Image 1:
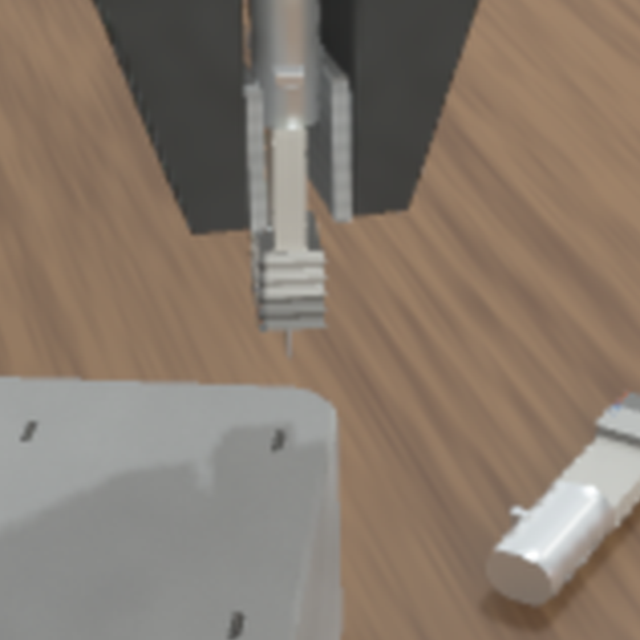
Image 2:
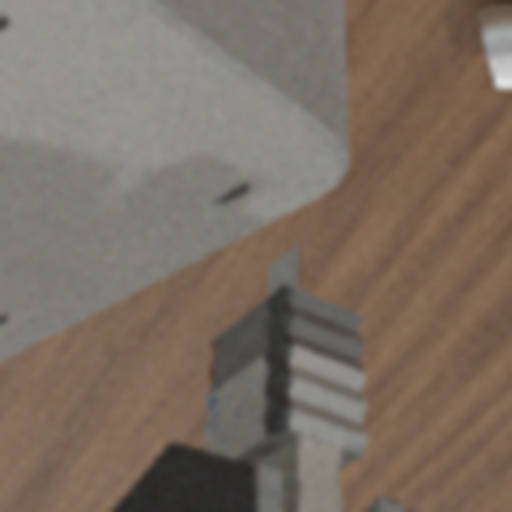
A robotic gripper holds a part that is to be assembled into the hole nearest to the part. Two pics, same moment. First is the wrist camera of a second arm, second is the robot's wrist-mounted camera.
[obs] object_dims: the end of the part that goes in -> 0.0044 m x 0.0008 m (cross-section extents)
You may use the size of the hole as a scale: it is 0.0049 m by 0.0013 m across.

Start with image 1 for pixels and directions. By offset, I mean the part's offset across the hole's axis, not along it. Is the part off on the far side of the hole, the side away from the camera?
Yes
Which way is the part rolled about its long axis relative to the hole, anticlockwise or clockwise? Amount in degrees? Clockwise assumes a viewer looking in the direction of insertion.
Can't tell exactly from this view: somewhere between 0° and 29° anticlockwise. I'd look again from closer, or from another side.
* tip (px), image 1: (288, 350)
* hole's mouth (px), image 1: (279, 440)
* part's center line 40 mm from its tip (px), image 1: (283, 40)
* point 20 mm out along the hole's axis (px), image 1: (273, 293)
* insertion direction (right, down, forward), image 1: [0.01, 0.87, 0.49]
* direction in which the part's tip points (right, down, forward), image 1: [-0.01, 0.87, 0.49]
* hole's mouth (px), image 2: (232, 194)
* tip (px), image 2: (286, 257)
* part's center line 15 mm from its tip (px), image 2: (283, 451)
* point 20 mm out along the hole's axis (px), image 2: (215, 425)
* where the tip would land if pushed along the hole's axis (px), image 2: (289, 169)
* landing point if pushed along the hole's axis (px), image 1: (290, 409)
